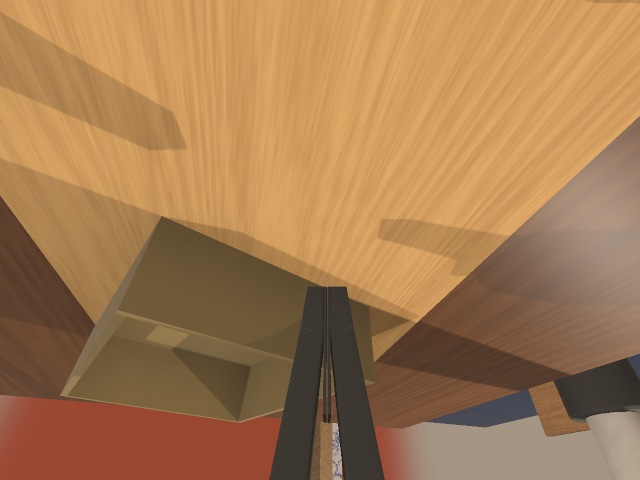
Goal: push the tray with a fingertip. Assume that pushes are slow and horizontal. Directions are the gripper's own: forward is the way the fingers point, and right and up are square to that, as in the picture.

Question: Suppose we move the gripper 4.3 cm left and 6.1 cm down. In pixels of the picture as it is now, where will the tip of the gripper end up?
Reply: (247, 351)

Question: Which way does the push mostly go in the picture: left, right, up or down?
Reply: left

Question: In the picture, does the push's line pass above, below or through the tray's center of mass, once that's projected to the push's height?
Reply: Through it

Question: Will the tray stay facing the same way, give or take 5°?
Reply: Yes.
